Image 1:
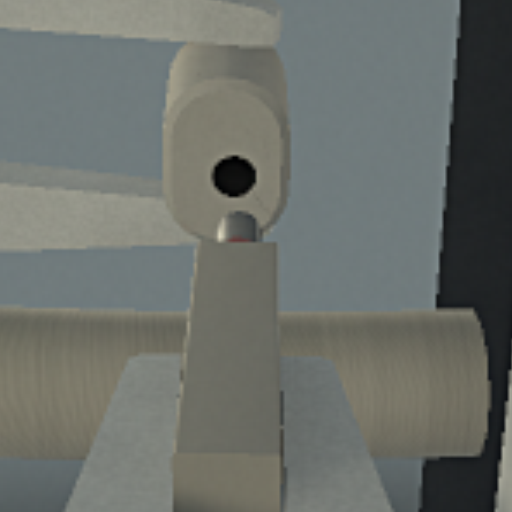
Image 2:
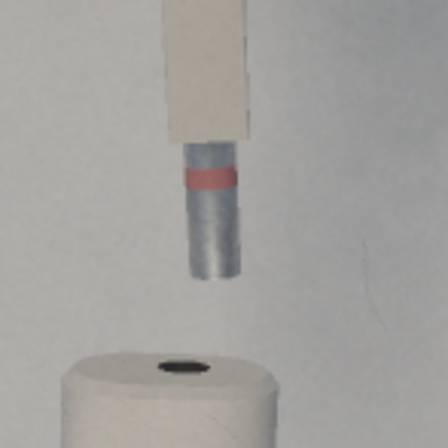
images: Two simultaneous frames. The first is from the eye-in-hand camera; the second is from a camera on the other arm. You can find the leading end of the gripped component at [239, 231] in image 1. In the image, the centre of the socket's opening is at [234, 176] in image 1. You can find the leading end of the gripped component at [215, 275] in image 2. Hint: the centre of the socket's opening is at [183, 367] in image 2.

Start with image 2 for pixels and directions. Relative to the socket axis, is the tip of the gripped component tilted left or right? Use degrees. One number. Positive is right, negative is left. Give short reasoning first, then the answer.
Tip at [215, 275]
20 mm back along its center line: [206, 91]
If it were straight, that would be at [222, 91]
The difference has a component of 16.2 px left
At about 9.33 px/mm, that's 16.2 / 9.33 = 1.7 mm
Its tail end leans asin(1.7 / 20) = 5° that way, so its tip points right
So: +5

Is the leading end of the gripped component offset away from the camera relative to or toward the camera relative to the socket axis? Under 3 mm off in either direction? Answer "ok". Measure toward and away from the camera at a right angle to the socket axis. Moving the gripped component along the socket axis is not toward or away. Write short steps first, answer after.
Image 2: tip at [215, 275], socket at [183, 367]
Image 1: tip at [239, 231], socket at [234, 176]
Let g be the gap along the axis, d the offset away from image 2's camera, and s the offset to the right in image 2
s ≈ 3.2 mm
In image 2 it looks 10.3 mm out along the axis: 0.97 g + 0.24 d = 10.3
In image 1 it looks 0.7 mm across the axis (right is positive): 1.0 d - 0.02 s = 0.7
Solving: g = 10.4 mm, d = 0.8 mm
So: ok

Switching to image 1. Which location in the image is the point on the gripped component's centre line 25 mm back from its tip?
[235, 306]

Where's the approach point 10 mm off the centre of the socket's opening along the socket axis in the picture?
[233, 207]

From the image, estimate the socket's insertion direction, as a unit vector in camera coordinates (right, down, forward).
[0.01, -0.42, 0.91]

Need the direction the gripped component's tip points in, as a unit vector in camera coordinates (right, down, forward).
[0.03, -0.34, 0.94]

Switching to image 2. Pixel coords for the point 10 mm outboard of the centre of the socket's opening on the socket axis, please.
[186, 279]

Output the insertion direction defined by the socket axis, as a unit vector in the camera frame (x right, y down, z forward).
[-0.03, 0.97, 0.24]

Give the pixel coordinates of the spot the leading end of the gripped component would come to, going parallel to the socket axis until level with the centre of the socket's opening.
[212, 366]

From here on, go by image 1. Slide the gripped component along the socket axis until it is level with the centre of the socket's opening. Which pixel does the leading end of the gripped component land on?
[239, 198]
